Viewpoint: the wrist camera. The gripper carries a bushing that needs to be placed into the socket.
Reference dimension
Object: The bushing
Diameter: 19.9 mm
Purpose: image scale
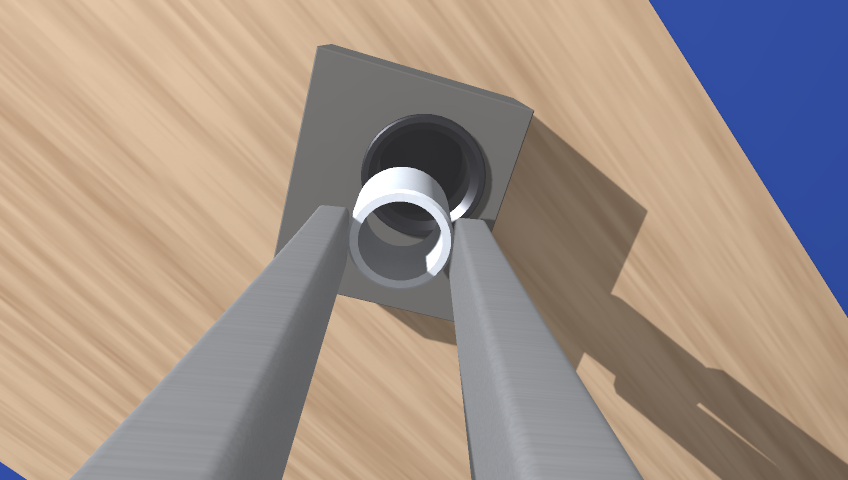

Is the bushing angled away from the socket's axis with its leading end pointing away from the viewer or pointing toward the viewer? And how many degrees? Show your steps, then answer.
Leading end at (402, 212)
10 mm back along its center line: (401, 228)
If it were straight, that would be at (402, 228)
The difference has a component of 0.1 px toward the viewer
At about 4.78 px/mm, that's 0.1 / 4.78 = 0.0 mm
Its rear end leans asin(0.0 / 10) = 0° that way
=> 0 deg

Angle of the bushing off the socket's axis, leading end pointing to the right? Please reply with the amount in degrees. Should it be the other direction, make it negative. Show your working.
Leading end at (402, 212)
10 mm back along its center line: (401, 228)
If it were straight, that would be at (402, 228)
The difference has a component of 1.0 px to the left
At about 5.07 px/mm, that's 1.0 / 5.07 = 0.2 mm
Its rear end leans asin(0.2 / 10) = 1° that way, so its leading end points to the right
=> +1

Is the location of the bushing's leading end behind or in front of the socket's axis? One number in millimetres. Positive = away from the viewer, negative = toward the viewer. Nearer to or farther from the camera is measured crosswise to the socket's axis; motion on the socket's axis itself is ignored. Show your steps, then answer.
Leading end at (402, 212), socket at (423, 178)
Gap along the axis ≈ 10.7 mm
Pushed straight in, it lands at (402, 198)
Its miss has a component of 18.5 px away from the viewer
Scale that way ≈ 4.18 px/mm
Offset = 18.5 / 4.18 = 4.4 mm
=> +4.4

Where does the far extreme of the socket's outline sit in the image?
(426, 223)

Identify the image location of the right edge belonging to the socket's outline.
(471, 175)

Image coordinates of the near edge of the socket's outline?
(421, 130)

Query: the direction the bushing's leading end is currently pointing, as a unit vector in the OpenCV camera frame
[-0.01, -0.36, 0.93]

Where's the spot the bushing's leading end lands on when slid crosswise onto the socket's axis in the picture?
(425, 191)
